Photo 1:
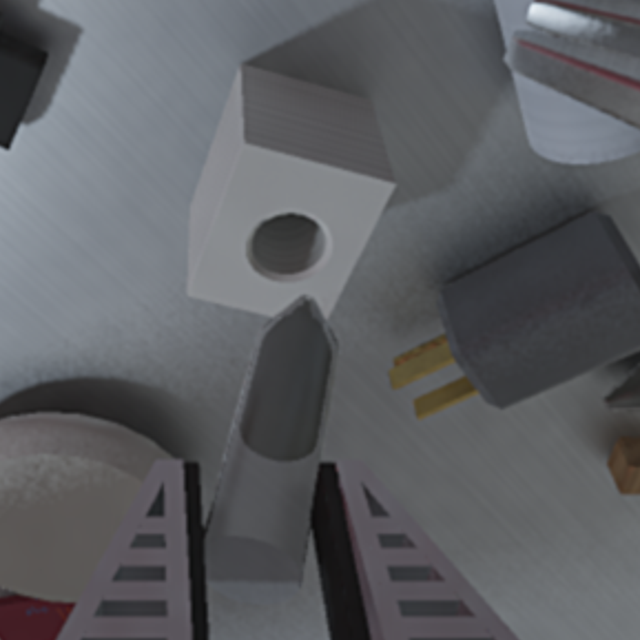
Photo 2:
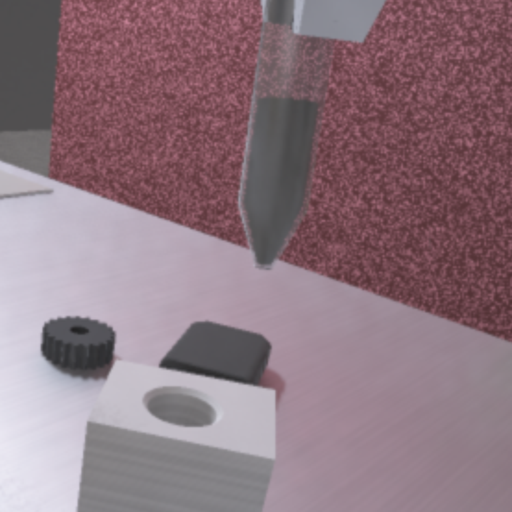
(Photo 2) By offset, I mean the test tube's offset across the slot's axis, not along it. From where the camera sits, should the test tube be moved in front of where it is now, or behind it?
in front
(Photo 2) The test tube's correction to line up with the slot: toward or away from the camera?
Toward
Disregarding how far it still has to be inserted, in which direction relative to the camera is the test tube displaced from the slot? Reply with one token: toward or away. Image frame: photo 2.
away
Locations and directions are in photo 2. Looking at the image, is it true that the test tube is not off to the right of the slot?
No
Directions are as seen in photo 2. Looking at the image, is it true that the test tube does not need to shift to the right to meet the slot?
Yes
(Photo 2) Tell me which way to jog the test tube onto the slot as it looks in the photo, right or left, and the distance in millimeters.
Left, 10.8 millimeters
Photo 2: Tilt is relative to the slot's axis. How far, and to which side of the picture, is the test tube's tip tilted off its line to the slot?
3.3° to the right
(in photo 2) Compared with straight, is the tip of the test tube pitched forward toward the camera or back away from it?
The tip is pitched forward toward the camera.
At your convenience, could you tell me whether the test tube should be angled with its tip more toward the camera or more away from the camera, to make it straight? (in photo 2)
Away
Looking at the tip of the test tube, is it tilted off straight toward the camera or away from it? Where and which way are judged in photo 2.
Toward
